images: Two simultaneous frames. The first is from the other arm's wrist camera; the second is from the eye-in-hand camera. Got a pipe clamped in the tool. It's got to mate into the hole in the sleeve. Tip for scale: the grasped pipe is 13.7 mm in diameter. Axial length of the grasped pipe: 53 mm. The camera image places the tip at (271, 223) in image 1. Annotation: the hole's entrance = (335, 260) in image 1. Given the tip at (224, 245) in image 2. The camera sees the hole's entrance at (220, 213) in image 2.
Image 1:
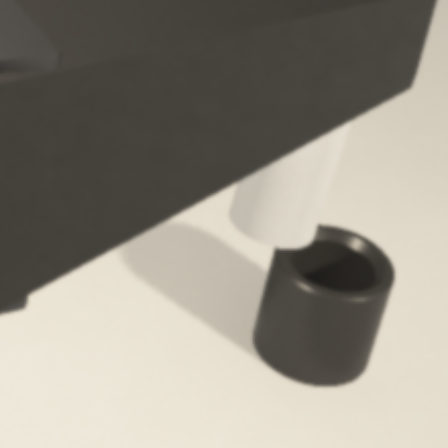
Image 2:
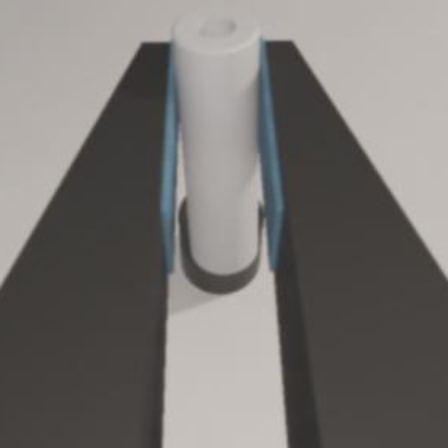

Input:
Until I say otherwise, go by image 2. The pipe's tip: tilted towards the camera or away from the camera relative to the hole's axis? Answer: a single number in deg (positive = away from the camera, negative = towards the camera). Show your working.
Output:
Tip at (224, 245)
50 mm back along its center line: (215, 43)
If it were straight, that would be at (227, 60)
The difference has a component of 18.1 px away from the camera
At about 4.14 px/mm, that's 18.1 / 4.14 = 4.4 mm
Its top leans asin(4.4 / 50) = 5° that way, so its tip points towards the camera
So: -5
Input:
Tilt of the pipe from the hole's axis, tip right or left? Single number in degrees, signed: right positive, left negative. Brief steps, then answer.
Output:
Tip at (224, 245)
50 mm back along its center line: (215, 43)
If it were straight, that would be at (227, 60)
The difference has a component of 11.5 px left
At about 6.46 px/mm, that's 11.5 / 6.46 = 1.8 mm
Its top leans asin(1.8 / 50) = 2° that way, so its tip points right
So: +2
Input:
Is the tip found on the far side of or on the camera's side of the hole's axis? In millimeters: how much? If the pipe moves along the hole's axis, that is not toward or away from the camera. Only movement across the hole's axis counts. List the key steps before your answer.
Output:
Image 2: tip at (224, 245), hole at (220, 213)
Image 1: tip at (271, 223), hole at (335, 260)
Let g be the gap along the axis, d the offset away from image 2's camera, and s the offset to the right in image 2
s ≈ 0.8 mm
In image 2 it looks -6.4 mm out along the axis: 0.58 g + 0.81 d = -6.4
In image 1 it looks 2.6 mm out along the axis: 0.82 g + 0.38 d - 0.42 s = 2.6
Solving: g = 10.8 mm, d = -15.7 mm
So: Camera's side, 15.7 mm
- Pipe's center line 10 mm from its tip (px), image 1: (288, 168)
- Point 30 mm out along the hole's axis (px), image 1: (379, 105)
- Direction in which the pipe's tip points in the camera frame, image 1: [-0.24, 0.86, 0.44]
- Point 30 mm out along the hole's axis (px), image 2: (221, 125)
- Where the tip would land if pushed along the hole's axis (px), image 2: (223, 274)
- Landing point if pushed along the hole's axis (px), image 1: (257, 278)
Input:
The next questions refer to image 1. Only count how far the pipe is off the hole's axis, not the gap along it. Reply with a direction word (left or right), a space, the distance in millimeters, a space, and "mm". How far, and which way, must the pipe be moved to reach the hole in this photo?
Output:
right 11.3 mm
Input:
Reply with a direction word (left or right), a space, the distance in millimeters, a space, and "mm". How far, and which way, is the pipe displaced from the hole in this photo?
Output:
left 11.3 mm
